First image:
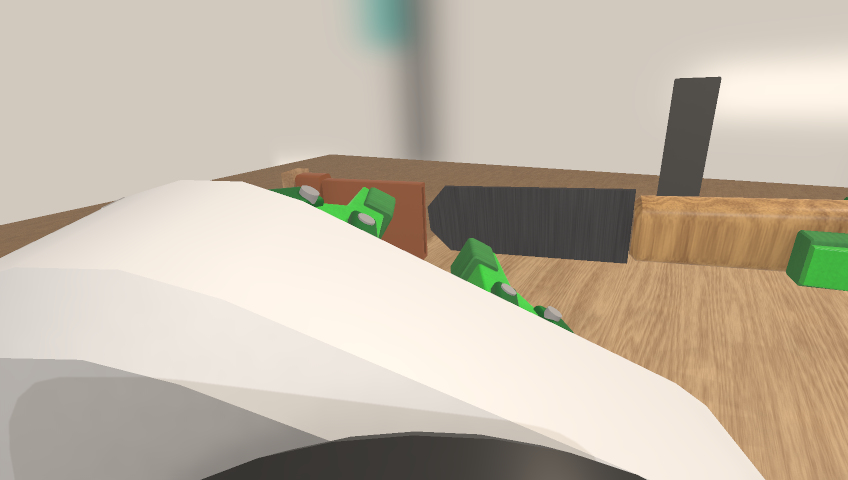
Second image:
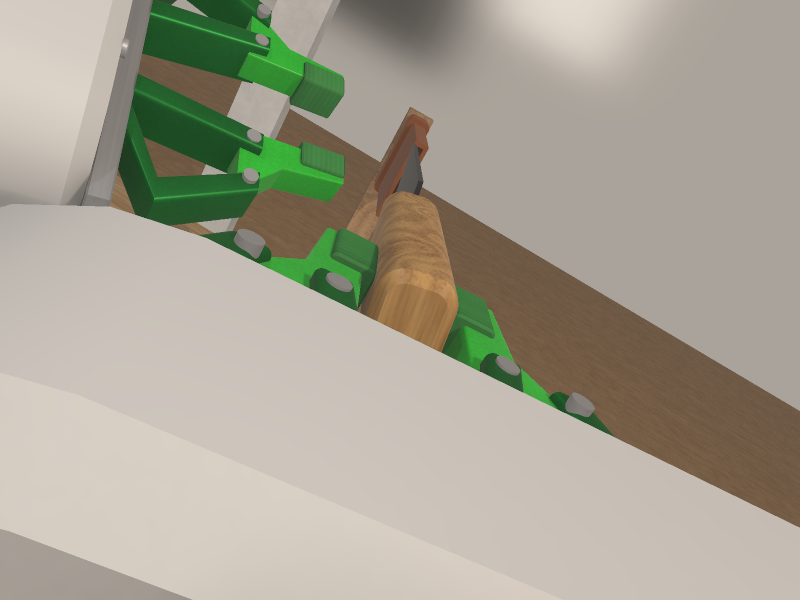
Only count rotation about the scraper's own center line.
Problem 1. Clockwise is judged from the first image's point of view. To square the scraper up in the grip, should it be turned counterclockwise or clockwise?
clockwise

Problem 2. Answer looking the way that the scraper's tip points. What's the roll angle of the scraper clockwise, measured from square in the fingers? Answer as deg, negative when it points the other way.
-10

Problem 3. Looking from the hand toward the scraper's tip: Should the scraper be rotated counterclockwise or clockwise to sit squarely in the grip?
clockwise
